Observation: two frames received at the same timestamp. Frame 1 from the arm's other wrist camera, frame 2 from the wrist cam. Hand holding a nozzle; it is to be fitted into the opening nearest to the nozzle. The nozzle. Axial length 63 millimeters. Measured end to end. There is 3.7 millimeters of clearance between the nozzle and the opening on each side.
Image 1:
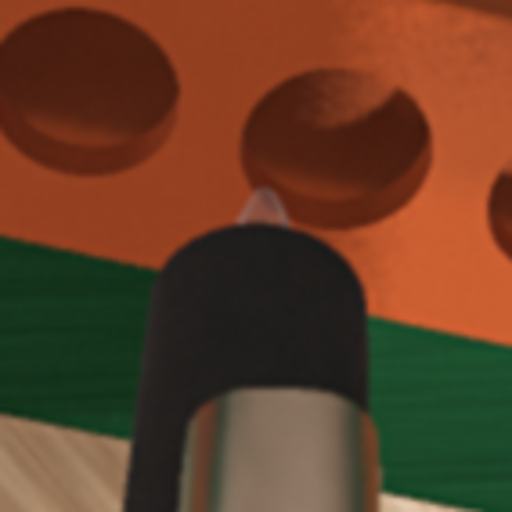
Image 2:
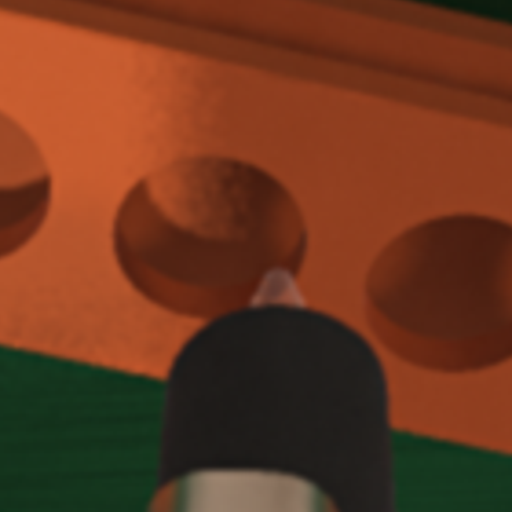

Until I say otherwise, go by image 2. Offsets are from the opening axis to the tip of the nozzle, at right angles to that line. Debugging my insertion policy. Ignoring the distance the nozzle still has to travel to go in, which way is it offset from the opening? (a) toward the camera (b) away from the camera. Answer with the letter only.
a
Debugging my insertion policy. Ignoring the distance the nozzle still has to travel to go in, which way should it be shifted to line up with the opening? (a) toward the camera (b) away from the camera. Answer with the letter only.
b
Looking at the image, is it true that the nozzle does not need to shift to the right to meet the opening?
Yes
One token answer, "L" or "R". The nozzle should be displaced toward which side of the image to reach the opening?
L
